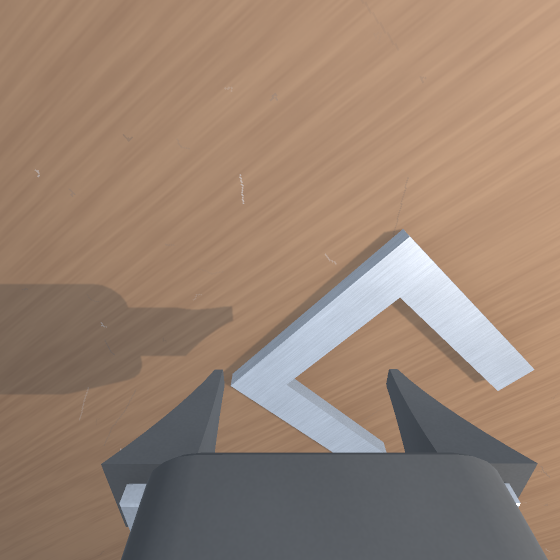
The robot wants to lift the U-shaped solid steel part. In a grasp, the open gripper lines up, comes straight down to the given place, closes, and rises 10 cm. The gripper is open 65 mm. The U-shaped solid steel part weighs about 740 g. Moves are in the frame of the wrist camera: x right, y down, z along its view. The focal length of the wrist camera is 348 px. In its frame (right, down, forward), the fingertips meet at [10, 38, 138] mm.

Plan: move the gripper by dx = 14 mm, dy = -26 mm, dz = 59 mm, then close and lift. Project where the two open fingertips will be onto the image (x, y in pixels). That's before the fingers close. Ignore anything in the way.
[265, 301] and [380, 301]

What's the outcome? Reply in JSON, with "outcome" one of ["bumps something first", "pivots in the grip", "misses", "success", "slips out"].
{"outcome": "bumps something first"}

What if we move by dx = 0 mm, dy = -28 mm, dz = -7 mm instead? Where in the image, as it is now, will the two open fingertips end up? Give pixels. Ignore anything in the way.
[220, 306] and [392, 306]

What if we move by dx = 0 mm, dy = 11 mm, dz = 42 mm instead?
[236, 375] and [362, 375]

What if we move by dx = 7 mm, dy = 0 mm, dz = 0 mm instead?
[242, 376] and [406, 376]

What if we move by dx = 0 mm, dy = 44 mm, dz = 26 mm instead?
[232, 455] and [370, 455]
